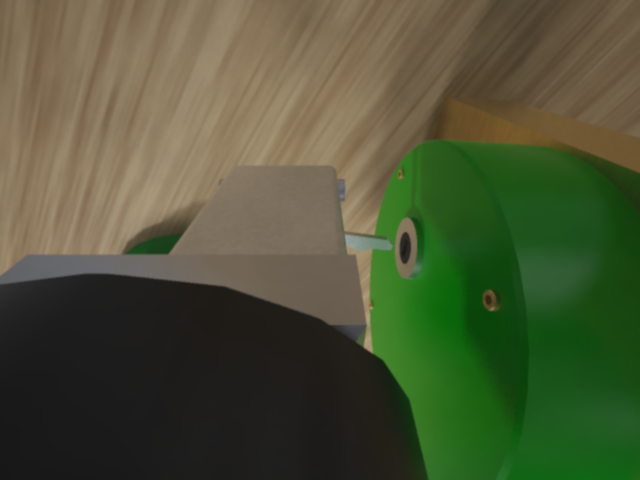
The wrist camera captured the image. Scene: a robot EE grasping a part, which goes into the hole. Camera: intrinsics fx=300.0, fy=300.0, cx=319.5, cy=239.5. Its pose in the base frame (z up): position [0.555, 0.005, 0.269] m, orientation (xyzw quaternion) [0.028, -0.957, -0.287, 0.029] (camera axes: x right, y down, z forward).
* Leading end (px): (390, 246)
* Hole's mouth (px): (404, 248)
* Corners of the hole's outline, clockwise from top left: (405, 238), (408, 242), (403, 257), (401, 253)
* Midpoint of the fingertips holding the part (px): (299, 224)
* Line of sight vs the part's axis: 63°
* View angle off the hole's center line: 70°
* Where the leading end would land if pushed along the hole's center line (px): (405, 246)
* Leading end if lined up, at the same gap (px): (390, 247)

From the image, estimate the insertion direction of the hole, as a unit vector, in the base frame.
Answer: [-1.00, 0.00, 0.00]

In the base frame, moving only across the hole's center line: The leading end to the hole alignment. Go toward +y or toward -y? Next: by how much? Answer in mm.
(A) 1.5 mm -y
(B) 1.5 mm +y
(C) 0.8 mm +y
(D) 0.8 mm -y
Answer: C

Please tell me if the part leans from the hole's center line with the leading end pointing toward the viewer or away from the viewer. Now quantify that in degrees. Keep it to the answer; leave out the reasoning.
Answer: Away, 10°

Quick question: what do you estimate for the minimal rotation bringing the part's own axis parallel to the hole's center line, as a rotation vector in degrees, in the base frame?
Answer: [0, 5, 10]

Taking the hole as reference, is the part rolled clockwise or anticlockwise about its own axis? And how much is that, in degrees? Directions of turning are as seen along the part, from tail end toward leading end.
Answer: Hard to tell from this view: somewhere between 11° clockwise and 17° anticlockwise. A closer look or another angle would help.

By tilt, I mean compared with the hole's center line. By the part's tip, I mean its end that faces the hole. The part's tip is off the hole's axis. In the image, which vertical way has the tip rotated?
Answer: Down

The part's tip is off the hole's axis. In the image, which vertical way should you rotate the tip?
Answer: Up
